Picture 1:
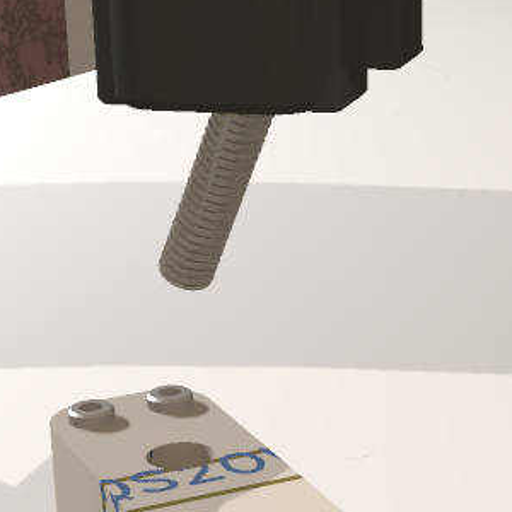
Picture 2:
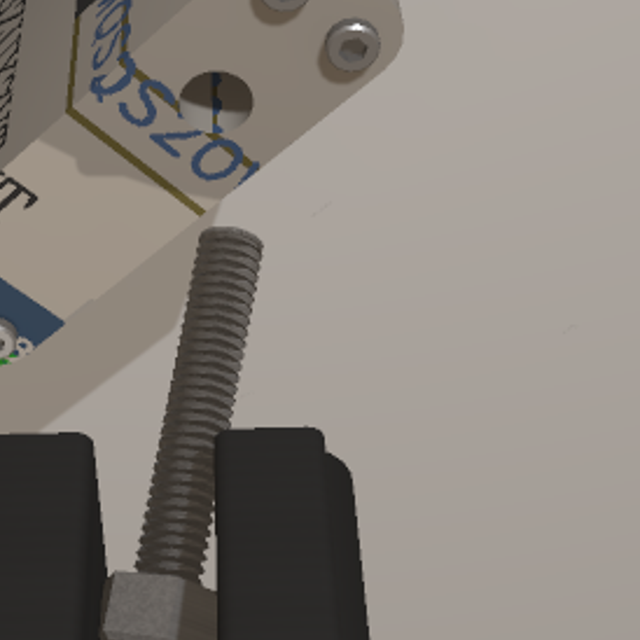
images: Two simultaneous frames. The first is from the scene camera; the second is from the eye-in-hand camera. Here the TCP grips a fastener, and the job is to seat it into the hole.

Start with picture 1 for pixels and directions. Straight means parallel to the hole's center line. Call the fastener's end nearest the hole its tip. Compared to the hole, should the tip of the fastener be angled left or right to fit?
Right.

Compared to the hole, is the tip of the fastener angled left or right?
Left.

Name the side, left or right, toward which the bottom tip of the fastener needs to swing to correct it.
right

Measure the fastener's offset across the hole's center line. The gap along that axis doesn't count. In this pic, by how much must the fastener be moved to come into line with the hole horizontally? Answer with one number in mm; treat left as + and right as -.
+1.4 mm

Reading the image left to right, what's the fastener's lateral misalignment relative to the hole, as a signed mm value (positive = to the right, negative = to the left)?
+1.4 mm

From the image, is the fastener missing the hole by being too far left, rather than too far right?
No

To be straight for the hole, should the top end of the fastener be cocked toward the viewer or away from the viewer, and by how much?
Away from the viewer, 21°
